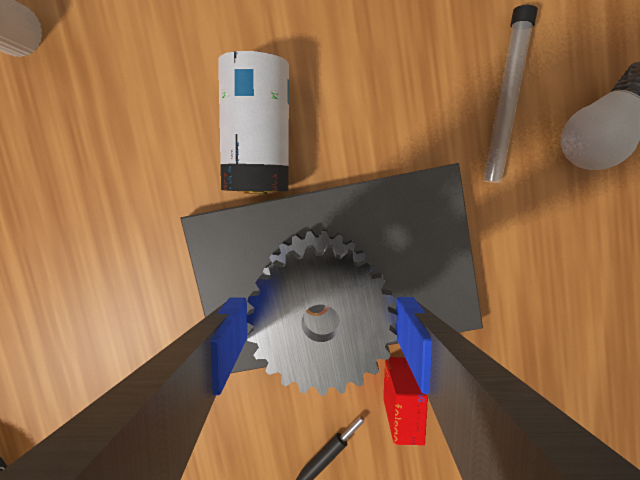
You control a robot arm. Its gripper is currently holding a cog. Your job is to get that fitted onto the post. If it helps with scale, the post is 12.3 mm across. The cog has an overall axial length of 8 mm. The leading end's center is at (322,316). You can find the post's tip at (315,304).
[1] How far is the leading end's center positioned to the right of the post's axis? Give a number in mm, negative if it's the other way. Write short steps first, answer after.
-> Leading end at (322,316), post at (315,304)
Gap along the axis ≈ 15.7 mm
Pushed straight on, it lands at (323,304)
Its miss has a component of 7.3 px right
Scale that way ≈ 2.28 px/mm
Offset = 7.3 / 2.28 = 3.2 mm
=> 3.2

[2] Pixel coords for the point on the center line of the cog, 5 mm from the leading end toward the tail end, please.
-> (321,321)

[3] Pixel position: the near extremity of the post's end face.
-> (316,295)

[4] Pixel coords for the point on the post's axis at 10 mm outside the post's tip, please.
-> (314,311)

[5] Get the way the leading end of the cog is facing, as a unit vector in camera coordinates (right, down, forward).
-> [0.05, -0.13, 0.99]

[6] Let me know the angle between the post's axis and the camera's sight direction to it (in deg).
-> 18

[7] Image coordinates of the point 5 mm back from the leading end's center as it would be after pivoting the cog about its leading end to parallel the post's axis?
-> (321,321)

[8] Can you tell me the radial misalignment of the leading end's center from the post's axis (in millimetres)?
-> 3.2
